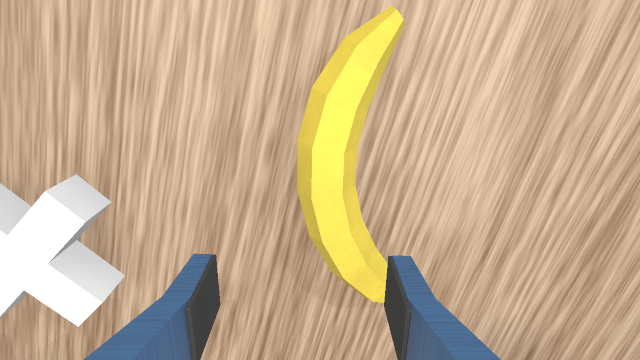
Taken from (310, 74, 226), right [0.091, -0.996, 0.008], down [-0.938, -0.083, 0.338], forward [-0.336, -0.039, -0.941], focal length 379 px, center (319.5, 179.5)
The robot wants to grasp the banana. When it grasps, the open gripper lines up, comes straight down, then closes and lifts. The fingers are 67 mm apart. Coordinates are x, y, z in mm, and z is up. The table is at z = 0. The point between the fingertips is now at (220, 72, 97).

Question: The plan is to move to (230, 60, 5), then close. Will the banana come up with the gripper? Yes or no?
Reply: Yes

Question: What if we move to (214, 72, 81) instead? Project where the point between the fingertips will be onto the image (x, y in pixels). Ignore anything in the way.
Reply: (302, 273)

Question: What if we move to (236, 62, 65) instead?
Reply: (329, 214)

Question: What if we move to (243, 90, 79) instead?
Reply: (265, 207)

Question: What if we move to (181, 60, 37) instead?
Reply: (320, 279)
